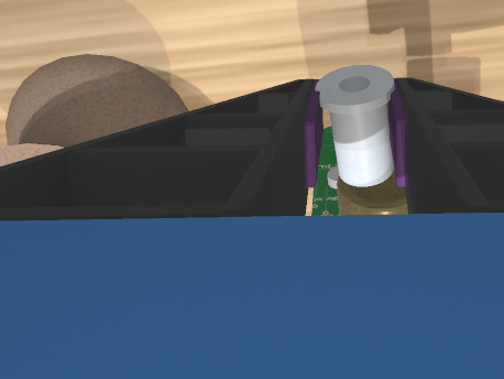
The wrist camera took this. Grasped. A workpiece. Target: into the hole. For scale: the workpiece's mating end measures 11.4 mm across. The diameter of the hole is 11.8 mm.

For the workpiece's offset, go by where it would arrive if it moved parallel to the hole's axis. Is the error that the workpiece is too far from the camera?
Yes

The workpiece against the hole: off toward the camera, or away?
away

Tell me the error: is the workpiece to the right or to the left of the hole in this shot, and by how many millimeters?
To the left, 3.1 millimeters

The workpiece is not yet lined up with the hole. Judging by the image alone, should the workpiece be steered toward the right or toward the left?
Toward the right

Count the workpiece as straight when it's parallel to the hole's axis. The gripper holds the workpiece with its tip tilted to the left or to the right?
The tip is tilted to the right.
